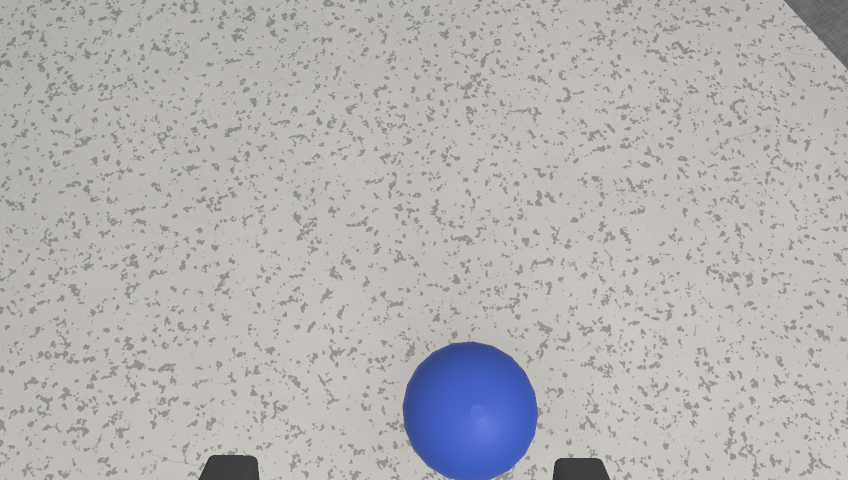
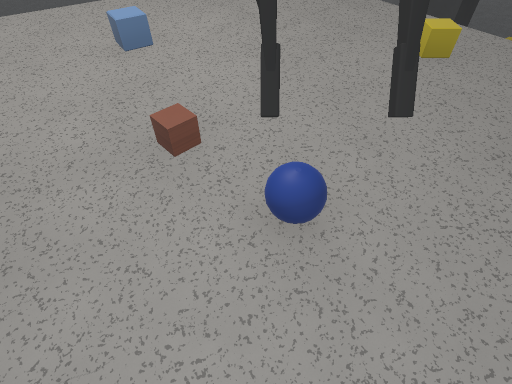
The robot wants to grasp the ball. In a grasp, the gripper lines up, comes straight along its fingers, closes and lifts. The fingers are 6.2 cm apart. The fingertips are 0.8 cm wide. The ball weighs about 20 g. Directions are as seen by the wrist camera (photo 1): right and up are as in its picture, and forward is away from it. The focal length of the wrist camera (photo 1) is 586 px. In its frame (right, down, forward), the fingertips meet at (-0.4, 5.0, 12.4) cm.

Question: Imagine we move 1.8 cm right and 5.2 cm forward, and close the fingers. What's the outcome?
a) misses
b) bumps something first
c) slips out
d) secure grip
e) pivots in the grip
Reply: d
